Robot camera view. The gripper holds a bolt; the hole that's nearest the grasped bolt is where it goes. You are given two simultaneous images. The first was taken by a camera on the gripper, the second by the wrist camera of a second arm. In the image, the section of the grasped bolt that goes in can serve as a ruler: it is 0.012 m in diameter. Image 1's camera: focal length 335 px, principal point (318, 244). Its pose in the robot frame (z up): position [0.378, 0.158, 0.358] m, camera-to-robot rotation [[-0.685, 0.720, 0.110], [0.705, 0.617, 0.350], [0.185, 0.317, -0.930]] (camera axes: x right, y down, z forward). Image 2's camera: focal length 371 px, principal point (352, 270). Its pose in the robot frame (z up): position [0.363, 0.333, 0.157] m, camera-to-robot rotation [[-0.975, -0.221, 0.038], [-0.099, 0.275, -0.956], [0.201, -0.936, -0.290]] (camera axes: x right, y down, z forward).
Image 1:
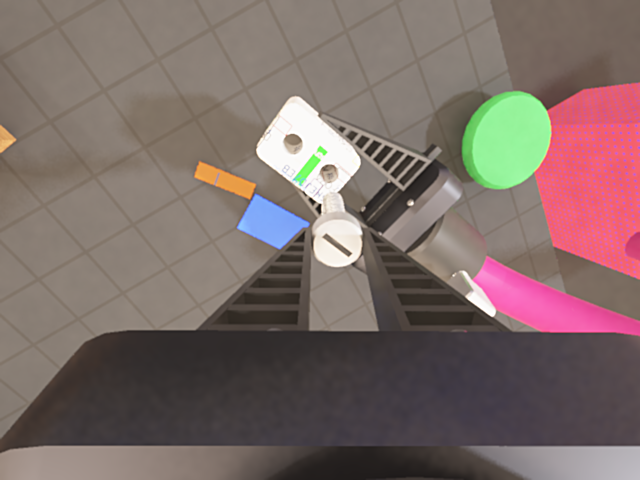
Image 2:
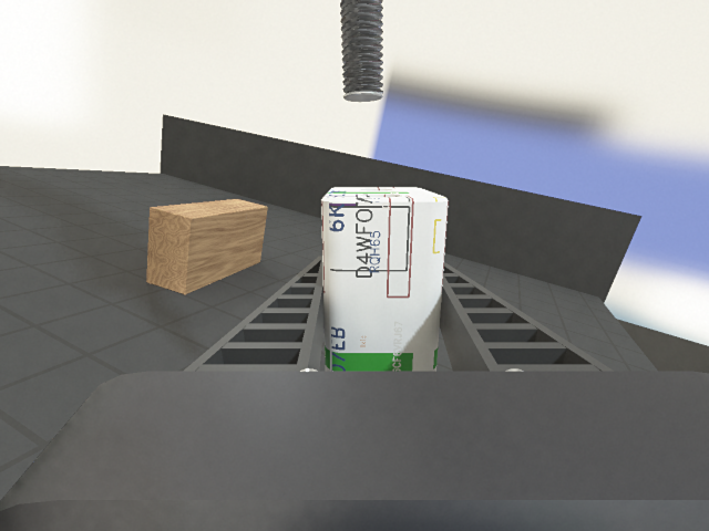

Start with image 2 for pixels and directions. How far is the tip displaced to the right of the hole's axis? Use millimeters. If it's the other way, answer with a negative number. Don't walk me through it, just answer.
-6.2
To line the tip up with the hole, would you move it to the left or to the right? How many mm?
6.2 mm right
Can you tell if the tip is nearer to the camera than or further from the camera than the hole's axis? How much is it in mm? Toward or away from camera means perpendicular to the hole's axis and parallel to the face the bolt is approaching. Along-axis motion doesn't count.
5.5 mm nearer
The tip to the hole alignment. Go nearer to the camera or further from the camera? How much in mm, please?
5.5 mm further
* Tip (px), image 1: (332, 201)
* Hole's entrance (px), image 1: (329, 173)
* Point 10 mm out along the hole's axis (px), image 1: (330, 178)
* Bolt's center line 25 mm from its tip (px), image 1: (334, 218)
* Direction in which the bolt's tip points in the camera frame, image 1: [-0.01, -0.46, 0.89]
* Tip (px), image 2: (363, 98)
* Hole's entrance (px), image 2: (382, 195)
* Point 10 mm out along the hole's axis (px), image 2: (382, 163)
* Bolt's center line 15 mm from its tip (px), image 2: (362, 40)
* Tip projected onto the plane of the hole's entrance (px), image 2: (362, 196)
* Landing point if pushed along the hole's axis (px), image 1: (328, 186)
